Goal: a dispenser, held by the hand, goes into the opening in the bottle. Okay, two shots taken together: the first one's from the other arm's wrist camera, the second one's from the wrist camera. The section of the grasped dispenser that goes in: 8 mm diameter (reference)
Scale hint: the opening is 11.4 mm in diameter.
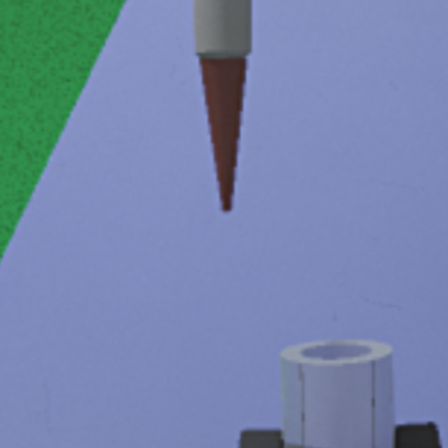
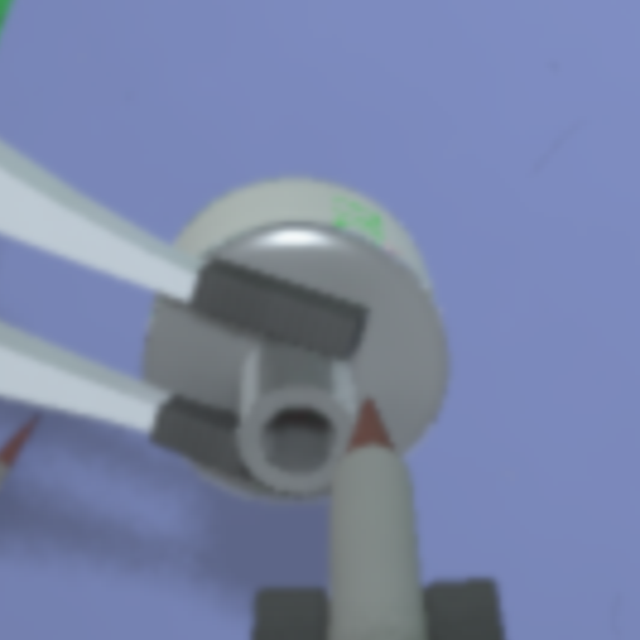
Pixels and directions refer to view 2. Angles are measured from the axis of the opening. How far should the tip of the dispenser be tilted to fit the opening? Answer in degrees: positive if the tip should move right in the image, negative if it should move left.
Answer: -2°

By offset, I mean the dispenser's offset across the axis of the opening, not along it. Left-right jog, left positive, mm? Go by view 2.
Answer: 10 mm

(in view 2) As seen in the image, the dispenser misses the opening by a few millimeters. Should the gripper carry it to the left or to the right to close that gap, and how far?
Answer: To the left, 10 mm

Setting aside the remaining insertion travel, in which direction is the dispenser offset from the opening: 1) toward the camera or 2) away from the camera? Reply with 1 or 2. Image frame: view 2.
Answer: 1
